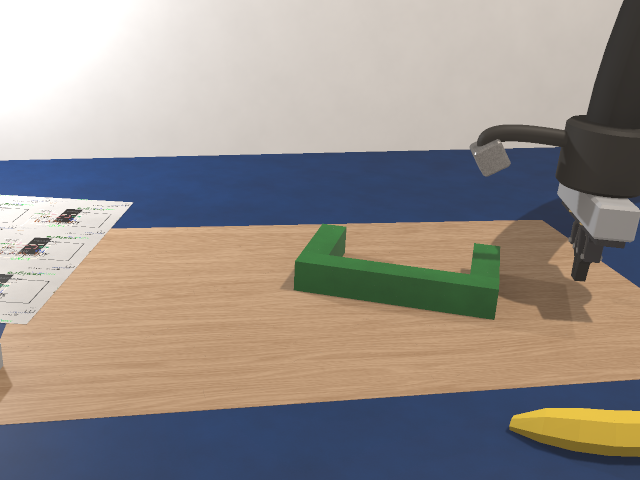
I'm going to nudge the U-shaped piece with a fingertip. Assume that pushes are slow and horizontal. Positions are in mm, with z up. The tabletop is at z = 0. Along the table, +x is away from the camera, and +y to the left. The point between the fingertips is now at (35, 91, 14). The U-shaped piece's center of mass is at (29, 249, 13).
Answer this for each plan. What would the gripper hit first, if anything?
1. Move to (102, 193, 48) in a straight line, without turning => Nothing
